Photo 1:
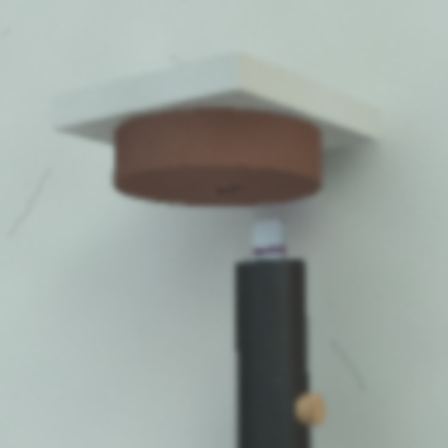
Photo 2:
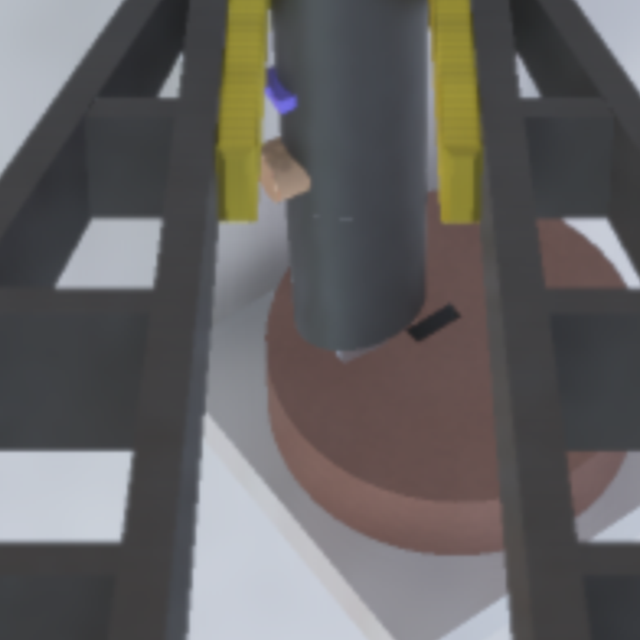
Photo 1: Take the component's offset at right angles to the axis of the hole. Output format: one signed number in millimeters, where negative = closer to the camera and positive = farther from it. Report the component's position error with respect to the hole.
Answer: -6.2
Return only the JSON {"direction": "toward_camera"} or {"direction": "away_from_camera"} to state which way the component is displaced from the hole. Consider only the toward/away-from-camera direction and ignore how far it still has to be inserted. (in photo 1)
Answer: {"direction": "toward_camera"}
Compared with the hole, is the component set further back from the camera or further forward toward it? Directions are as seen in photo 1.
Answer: Further forward
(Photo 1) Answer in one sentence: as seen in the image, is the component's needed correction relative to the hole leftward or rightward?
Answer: Its needed correction is leftward.
